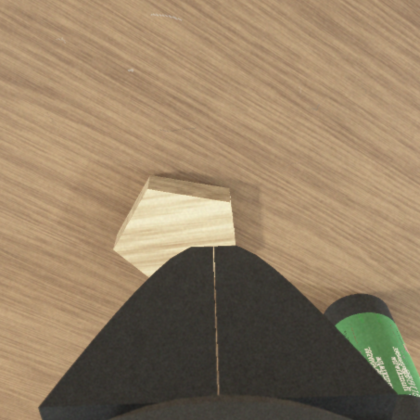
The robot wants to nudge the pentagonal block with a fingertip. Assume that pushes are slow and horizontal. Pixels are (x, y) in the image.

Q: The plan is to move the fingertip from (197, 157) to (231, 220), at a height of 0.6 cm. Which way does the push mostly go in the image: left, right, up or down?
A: down

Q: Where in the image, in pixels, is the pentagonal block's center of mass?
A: (180, 234)

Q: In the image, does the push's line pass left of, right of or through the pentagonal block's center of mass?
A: Right of it

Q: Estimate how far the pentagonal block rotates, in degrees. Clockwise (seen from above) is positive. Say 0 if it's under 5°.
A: 32
